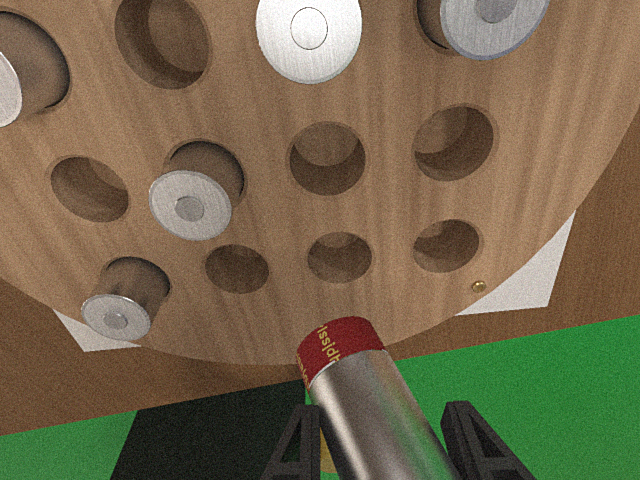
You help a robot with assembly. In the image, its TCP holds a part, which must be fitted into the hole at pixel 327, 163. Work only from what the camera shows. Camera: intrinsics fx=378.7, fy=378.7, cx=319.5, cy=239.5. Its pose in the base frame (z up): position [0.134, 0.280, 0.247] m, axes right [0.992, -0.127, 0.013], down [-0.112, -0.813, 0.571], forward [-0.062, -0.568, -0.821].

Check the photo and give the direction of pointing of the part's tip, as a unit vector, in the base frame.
[-0.32, 0.14, -0.94]

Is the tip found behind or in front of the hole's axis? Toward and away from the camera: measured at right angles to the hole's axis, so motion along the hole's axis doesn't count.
behind

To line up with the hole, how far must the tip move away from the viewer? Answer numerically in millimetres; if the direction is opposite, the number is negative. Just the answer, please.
-39.2

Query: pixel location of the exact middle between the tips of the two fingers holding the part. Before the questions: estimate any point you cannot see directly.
(380, 413)

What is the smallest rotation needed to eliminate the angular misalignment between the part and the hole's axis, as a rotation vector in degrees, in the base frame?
[-8, -19, 0]

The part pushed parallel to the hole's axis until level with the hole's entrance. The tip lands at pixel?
(329, 252)

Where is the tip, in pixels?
(334, 343)

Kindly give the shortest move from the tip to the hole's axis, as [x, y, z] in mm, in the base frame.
[3.7, 39.1, 0.0]

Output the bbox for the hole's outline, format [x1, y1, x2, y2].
[289, 125, 366, 197]

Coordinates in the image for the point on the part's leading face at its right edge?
(372, 330)

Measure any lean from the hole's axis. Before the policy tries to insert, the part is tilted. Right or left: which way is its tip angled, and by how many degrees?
Left, 19 degrees

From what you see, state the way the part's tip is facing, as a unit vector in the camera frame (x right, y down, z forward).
[-0.35, -0.61, 0.71]

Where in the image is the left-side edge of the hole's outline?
(289, 166)

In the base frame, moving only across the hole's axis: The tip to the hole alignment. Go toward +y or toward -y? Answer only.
+y

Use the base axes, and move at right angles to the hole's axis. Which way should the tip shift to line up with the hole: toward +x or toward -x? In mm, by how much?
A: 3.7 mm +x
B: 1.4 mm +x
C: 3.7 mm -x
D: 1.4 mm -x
A

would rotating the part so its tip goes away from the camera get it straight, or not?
yes

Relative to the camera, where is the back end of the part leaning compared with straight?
Away from the camera

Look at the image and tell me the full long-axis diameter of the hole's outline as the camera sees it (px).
77 px

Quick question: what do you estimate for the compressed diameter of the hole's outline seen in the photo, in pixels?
71 px

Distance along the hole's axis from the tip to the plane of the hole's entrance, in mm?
47.7 mm
